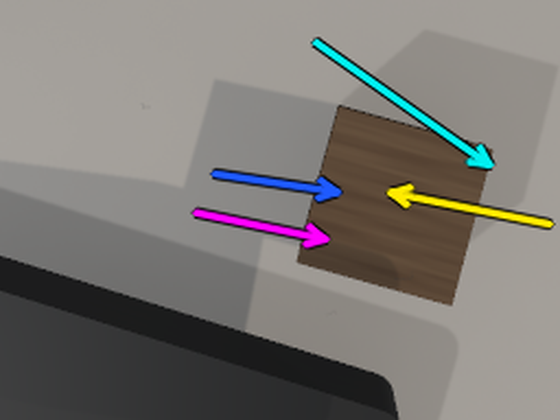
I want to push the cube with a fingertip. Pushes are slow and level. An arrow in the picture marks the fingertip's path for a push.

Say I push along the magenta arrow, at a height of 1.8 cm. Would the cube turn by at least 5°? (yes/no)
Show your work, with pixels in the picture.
The push goes from (196, 212) to (325, 239).
In the picture, it goes mostly right.
The center of mass is at (389, 196).
The push's line passes below the center of mass.
Pushing right, below the center of mass, turns it counterclockwise.
Answer: yes
